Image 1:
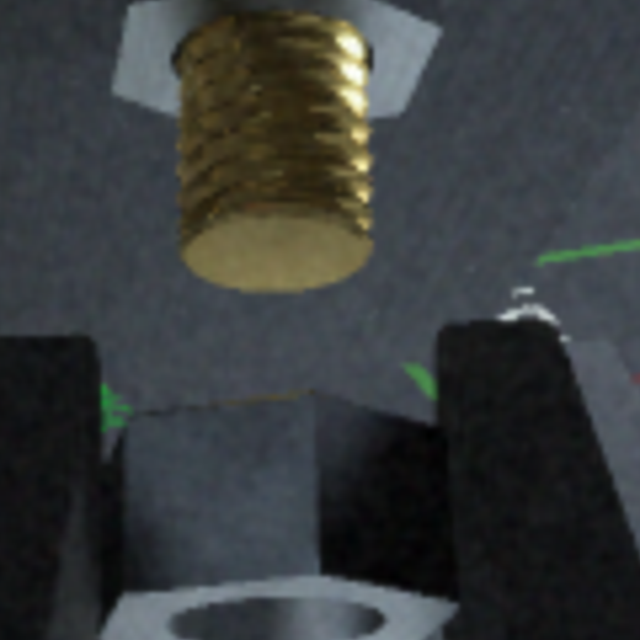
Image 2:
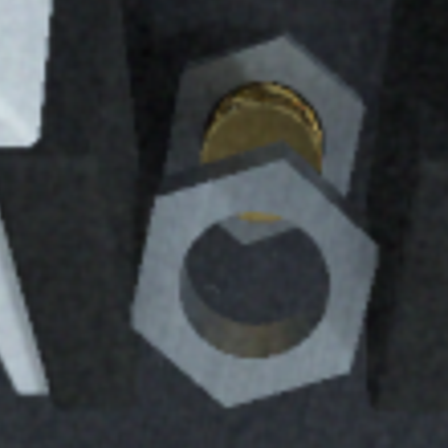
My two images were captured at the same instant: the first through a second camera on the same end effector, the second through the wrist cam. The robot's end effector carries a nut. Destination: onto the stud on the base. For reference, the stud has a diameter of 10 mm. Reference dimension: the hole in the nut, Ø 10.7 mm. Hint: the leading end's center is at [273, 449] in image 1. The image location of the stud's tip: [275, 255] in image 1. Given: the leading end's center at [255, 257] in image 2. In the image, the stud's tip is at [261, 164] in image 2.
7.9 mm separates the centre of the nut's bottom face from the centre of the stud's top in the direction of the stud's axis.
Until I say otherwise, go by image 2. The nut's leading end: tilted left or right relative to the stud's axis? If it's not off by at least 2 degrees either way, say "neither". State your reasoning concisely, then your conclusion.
Leading end at [255, 257]
10 mm back along its center line: [253, 292]
If it were straight, that would be at [253, 290]
The difference has a component of 1.0 px right
At about 14.46 px/mm, that's 1.0 / 14.46 = 0.1 mm
Its rear end leans asin(0.1 / 10) = 1° that way, so its leading end points left
So: neither
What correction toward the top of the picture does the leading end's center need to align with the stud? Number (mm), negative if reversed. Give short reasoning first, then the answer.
Leading end at [255, 257], stud at [261, 164]
Gap along the axis ≈ 7.9 mm
Pushed straight on, it lands at [257, 235]
Its miss has a component of 71.1 px toward the bottom of the picture
Scale that way ≈ 12.28 px/mm
Offset = 71.1 / 12.28 = 5.8 mm
So: 5.8
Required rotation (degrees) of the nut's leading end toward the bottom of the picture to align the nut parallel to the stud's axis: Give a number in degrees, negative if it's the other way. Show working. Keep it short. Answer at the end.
Leading end at [255, 257]
10 mm back along its center line: [253, 292]
If it were straight, that would be at [253, 290]
The difference has a component of 1.8 px toward the bottom of the picture
At about 14.0 px/mm, that's 1.8 / 14.0 = 0.1 mm
Its rear end leans asin(0.1 / 10) = 1° that way, so its leading end points toward the top of the picture
So: 1
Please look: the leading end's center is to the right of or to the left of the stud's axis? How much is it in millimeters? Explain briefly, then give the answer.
Leading end at [255, 257], stud at [261, 164]
Gap along the axis ≈ 7.9 mm
Pushed straight on, it lands at [257, 235]
Its miss has a component of 4.1 px left
Scale that way ≈ 12.46 px/mm
Offset = 4.1 / 12.46 = 0.3 mm
So: left, 0.3 mm
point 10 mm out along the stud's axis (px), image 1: [277, 452]
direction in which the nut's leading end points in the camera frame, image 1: [-0.03, -0.86, 0.51]
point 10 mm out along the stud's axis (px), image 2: [259, 186]
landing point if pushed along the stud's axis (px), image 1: [271, 301]
